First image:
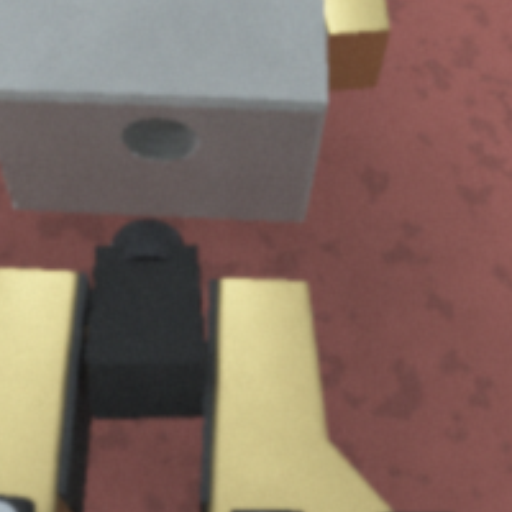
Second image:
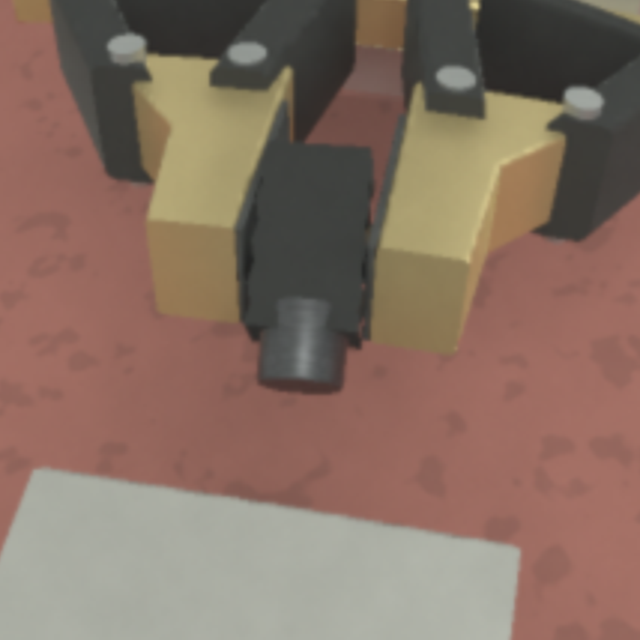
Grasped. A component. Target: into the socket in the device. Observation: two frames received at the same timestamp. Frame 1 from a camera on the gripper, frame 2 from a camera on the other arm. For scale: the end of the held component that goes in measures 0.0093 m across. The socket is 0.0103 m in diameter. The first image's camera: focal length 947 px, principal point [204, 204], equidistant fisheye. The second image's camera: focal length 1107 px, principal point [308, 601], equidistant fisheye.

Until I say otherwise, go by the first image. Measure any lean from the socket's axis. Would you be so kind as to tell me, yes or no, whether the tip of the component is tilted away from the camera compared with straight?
Yes
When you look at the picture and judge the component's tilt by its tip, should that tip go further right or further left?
The tip should go further right.
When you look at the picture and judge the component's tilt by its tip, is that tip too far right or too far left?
The tip is too far left.
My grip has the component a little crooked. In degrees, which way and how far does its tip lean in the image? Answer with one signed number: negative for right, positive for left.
2°
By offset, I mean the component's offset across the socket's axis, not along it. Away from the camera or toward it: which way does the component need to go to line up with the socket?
away
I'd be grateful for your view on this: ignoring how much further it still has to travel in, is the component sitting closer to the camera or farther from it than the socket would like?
closer
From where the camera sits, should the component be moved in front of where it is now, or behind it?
behind
